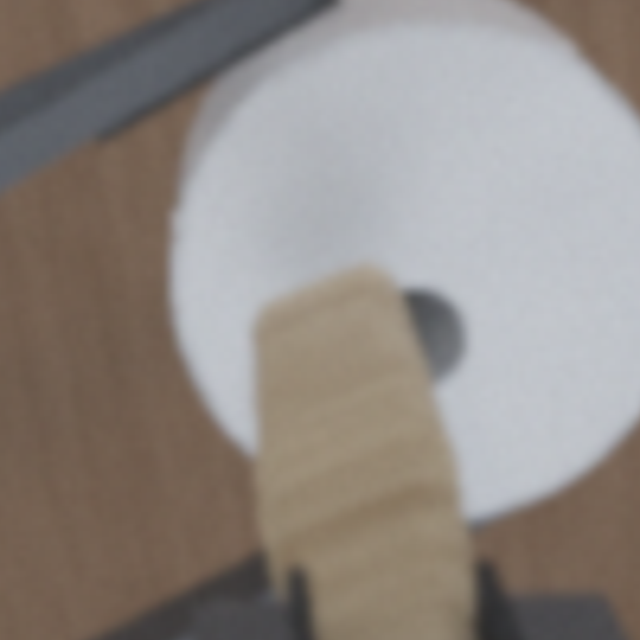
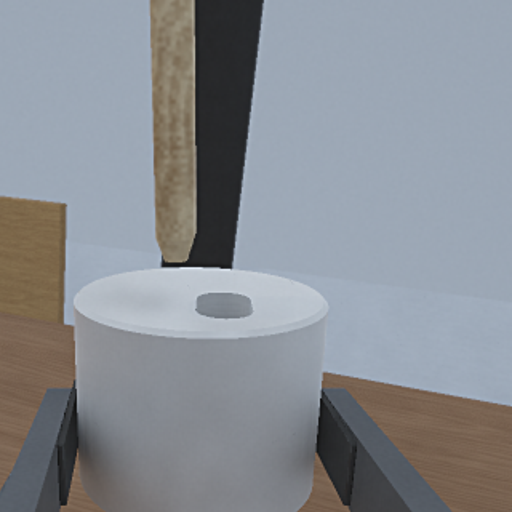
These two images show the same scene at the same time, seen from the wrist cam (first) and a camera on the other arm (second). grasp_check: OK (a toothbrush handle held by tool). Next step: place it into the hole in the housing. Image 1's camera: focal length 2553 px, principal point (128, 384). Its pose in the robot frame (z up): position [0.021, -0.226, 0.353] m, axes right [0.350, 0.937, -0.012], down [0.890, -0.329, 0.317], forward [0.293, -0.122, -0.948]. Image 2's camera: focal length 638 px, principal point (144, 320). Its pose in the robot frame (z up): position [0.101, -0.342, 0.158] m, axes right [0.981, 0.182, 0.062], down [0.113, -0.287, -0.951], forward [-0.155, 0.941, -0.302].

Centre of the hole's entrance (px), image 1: (378, 355)
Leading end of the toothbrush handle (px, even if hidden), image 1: (324, 306)
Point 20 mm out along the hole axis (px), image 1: (391, 414)
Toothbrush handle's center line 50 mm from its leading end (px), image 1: (350, 448)
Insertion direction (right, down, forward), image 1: [0.04, -0.26, 0.96]
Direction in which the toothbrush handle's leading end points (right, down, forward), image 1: [0.04, -0.23, 0.97]
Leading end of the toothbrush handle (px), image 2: (176, 257)
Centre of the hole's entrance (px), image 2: (223, 304)
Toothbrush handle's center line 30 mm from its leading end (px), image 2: (173, 71)
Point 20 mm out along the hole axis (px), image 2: (228, 190)
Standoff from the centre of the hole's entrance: 0.009 m
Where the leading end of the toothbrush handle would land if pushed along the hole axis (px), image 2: (176, 306)
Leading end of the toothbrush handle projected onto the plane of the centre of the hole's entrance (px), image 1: (320, 283)
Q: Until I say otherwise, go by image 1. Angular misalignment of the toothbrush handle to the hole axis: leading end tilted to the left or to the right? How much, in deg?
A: 0°
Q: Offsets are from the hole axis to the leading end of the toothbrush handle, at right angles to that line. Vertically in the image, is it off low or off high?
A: High
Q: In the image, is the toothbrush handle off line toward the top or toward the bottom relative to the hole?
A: Toward the top
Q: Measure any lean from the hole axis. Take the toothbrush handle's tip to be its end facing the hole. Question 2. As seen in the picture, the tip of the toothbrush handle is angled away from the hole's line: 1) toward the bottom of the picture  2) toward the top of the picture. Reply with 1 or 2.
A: 1
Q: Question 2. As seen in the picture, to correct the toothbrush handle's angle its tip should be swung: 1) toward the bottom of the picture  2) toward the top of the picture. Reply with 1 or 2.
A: 2
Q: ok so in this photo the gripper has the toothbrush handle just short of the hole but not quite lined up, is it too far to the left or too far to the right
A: too far to the left
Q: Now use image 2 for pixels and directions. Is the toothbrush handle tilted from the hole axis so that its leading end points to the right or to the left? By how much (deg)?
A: Right, 2°
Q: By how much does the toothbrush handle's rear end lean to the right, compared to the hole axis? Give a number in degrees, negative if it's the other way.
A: -2
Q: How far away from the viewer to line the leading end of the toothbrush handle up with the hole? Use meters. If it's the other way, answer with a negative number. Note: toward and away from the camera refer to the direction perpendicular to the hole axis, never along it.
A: 0.002
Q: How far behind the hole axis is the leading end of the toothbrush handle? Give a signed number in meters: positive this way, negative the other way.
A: -0.002
